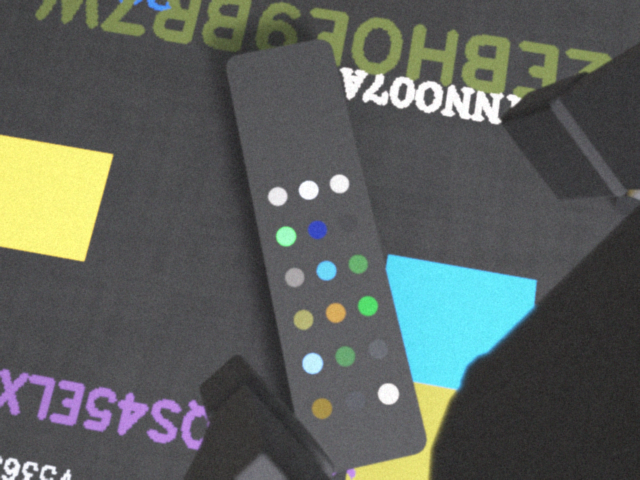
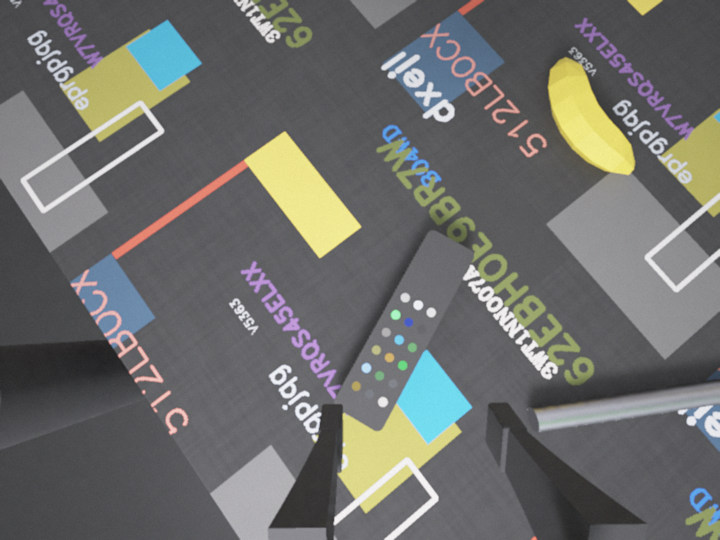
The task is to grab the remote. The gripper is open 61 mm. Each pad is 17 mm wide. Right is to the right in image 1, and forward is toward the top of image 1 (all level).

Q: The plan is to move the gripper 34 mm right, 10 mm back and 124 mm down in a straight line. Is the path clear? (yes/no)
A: yes
